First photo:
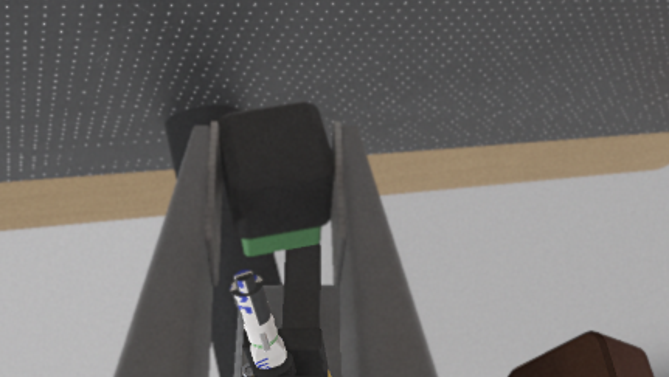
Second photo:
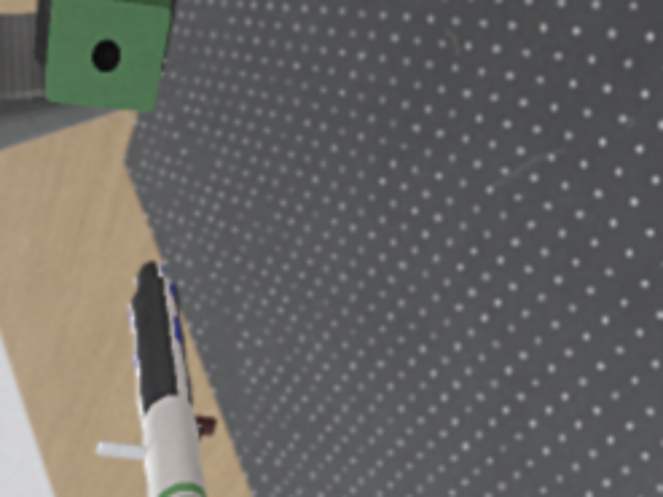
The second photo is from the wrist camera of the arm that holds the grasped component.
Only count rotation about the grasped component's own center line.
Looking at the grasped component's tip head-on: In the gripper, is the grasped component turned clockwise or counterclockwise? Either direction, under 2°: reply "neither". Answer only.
Counterclockwise
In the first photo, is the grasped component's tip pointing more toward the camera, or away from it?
Toward
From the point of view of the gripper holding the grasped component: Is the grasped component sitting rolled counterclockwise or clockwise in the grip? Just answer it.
Clockwise
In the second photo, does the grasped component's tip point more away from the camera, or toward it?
Away
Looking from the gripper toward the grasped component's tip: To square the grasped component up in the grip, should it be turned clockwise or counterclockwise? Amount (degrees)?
19° counterclockwise
